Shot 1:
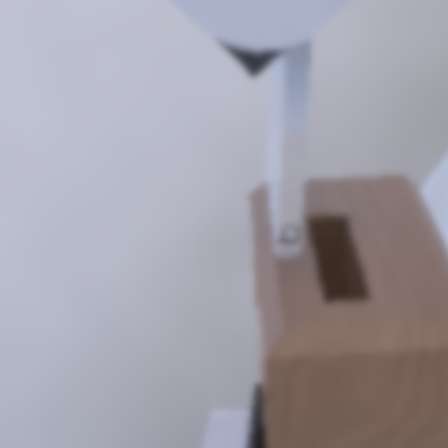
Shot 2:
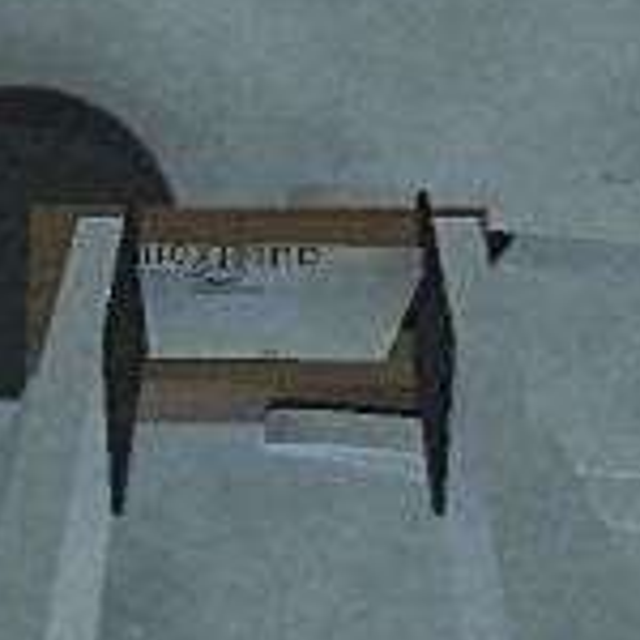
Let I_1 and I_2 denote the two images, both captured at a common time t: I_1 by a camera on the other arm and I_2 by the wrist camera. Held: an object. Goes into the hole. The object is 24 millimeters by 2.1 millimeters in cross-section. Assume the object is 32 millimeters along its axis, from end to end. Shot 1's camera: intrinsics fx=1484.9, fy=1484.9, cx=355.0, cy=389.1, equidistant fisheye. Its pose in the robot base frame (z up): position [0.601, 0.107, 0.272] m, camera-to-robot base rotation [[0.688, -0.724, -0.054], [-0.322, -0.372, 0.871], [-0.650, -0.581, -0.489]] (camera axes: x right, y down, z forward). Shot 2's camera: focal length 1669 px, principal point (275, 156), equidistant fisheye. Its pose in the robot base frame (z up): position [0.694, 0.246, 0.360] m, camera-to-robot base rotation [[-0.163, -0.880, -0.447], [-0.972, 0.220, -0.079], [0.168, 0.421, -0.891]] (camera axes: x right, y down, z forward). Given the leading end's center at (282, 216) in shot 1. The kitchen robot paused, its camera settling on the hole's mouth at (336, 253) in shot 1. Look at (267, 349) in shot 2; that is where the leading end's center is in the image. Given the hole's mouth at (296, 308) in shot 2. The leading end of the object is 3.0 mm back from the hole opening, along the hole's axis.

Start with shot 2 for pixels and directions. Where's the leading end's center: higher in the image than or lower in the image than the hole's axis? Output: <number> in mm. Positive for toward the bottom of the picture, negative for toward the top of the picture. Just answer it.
5

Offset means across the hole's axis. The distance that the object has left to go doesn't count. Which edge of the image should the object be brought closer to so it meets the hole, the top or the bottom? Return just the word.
top

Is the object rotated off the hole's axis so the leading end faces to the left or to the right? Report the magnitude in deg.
Left, 1.4°

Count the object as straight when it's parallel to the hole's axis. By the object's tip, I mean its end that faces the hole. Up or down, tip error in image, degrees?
Down 5.0°

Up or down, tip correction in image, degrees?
Up 5.0°

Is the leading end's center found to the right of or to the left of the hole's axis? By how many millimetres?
Left, 3 mm

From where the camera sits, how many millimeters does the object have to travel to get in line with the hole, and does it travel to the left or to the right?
3 mm, to the right

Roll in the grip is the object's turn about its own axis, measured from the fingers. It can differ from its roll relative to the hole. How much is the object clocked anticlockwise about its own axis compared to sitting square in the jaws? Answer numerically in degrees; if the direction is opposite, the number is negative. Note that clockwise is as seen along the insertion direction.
0.2

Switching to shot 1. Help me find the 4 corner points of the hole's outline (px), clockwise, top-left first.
(306, 214), (346, 212), (372, 299), (324, 301)

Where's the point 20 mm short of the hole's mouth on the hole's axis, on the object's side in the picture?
(329, 44)

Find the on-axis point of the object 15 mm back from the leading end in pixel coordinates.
(289, 63)

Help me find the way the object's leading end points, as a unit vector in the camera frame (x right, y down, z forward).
[-0.06, 0.91, 0.42]

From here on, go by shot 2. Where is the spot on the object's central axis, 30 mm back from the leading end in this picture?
(280, 263)

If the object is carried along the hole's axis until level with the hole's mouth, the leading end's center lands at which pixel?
(267, 354)

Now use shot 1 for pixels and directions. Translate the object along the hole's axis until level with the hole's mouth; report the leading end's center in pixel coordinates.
(283, 246)
